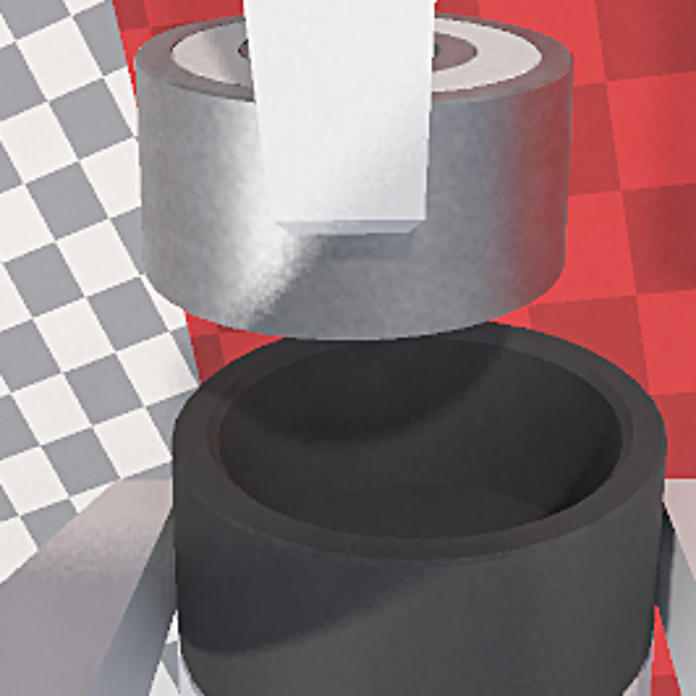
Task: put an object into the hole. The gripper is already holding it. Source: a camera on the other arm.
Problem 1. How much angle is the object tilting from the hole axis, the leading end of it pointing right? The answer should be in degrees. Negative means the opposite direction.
0
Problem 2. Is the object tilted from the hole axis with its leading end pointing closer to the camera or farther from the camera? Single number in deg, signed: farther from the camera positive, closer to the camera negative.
0
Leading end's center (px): (358, 250)
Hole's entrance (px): (423, 416)
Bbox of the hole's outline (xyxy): [217, 331, 623, 531]
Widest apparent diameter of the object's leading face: 421 px
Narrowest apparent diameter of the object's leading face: 156 px
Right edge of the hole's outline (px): (620, 413)
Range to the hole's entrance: 13.1 cm
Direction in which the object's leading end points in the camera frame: [-0.03, 0.97, 0.25]
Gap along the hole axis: 17.6 mm
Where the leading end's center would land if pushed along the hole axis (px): (358, 419)
